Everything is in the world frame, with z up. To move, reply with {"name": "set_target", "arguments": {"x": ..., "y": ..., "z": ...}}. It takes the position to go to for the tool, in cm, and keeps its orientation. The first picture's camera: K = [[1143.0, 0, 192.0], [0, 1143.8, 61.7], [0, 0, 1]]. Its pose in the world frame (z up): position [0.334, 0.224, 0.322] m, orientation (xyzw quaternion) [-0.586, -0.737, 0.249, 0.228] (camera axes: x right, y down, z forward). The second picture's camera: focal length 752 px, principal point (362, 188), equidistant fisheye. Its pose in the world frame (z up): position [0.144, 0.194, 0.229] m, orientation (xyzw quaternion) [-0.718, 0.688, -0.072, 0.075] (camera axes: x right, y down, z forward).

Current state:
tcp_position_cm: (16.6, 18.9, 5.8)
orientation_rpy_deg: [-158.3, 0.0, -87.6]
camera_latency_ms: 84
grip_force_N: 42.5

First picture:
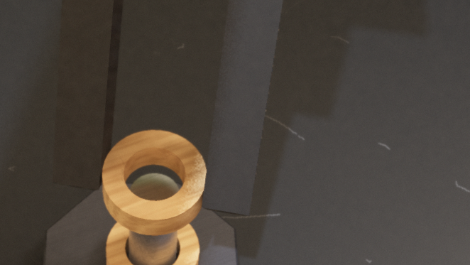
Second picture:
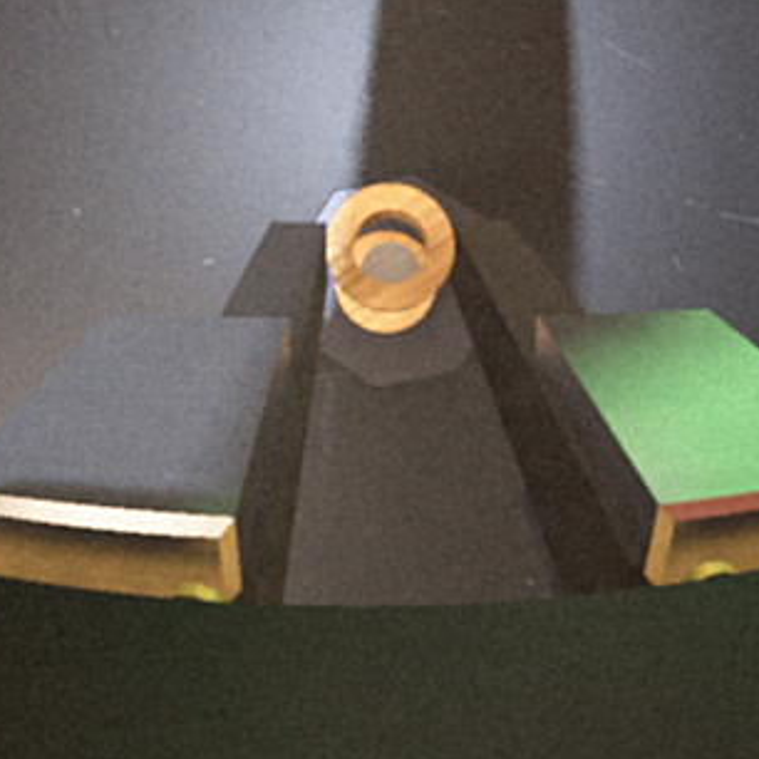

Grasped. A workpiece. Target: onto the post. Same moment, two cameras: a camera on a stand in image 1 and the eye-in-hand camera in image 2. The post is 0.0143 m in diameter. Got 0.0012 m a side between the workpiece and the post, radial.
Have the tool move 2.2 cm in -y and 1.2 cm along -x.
{"name": "set_target", "arguments": {"x": 15.4, "y": 16.7, "z": 5.8}}
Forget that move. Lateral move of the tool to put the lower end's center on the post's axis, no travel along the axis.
{"name": "set_target", "arguments": {"x": 16.2, "y": 18.8, "z": 5.8}}
